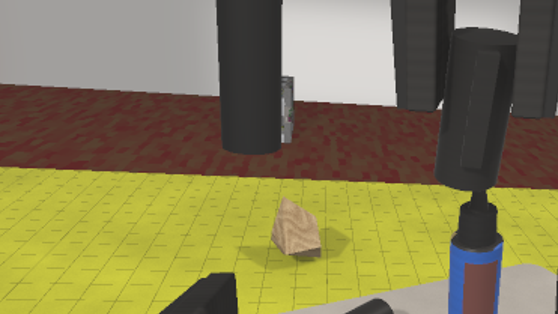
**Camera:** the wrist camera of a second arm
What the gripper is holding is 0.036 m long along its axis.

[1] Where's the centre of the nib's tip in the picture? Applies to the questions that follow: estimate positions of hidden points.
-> (479, 188)

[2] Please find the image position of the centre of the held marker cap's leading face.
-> (465, 177)

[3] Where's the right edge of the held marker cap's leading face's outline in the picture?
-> (496, 181)

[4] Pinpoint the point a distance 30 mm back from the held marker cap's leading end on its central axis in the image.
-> (483, 60)

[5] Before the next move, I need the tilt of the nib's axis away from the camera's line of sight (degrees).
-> 65 deg

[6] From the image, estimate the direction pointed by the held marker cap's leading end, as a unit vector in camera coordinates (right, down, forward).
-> [-0.08, 0.84, 0.54]

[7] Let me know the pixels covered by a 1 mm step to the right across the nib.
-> 3.7

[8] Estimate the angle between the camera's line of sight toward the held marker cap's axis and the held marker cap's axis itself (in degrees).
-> 65 deg

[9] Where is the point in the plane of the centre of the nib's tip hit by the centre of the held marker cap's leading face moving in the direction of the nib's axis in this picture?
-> (464, 196)

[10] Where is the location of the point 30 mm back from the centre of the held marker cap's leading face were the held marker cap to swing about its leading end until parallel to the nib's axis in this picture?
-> (470, 59)

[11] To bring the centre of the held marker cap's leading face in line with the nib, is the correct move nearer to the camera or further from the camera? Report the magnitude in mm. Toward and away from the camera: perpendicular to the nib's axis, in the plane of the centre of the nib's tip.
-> further, 5.7 mm

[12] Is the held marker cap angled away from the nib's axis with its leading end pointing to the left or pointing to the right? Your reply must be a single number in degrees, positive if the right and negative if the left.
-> -6

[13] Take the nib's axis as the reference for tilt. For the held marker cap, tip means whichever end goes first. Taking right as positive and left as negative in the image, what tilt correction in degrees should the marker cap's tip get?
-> 6°
